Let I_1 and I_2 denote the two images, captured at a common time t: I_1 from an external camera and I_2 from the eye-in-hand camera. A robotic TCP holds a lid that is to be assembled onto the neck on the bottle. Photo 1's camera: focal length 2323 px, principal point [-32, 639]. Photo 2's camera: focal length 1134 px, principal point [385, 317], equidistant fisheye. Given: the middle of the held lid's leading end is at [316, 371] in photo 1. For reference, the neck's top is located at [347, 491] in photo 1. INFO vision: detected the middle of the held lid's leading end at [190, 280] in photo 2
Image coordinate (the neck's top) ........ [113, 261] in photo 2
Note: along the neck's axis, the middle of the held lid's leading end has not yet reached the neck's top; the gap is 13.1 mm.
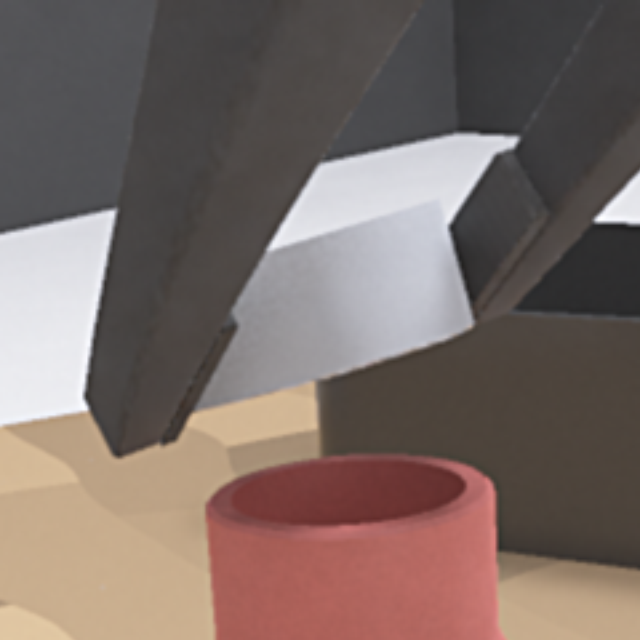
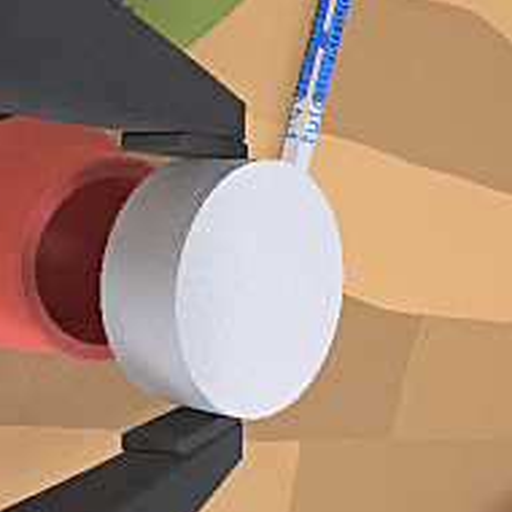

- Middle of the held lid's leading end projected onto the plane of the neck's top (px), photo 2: [148, 264]
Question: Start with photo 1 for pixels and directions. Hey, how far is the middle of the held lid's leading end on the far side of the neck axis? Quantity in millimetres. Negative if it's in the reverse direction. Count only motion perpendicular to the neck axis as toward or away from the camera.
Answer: 6
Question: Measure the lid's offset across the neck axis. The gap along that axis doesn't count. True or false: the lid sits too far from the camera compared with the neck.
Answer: True
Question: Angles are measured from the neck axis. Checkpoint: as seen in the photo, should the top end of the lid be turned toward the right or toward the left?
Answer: right
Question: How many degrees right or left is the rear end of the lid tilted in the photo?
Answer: 12° left.
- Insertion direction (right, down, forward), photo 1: [0.11, 0.94, 0.32]
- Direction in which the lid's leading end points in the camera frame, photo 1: [0.29, 0.95, 0.12]
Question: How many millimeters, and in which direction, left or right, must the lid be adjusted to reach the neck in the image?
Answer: 3 mm, right
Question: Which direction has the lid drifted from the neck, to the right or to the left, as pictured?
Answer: It has drifted to the left.
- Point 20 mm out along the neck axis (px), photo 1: [337, 322]
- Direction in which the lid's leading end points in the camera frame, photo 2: [-0.83, -0.11, 0.55]
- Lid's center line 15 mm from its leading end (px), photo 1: [281, 248]
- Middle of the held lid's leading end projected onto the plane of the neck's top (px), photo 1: [323, 479]
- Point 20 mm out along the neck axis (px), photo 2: [177, 287]
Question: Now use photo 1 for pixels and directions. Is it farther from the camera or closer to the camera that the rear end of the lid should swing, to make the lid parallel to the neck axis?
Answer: Closer
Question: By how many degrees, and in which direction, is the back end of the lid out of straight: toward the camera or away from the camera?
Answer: 10°, away from the camera
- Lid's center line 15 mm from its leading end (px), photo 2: [266, 290]
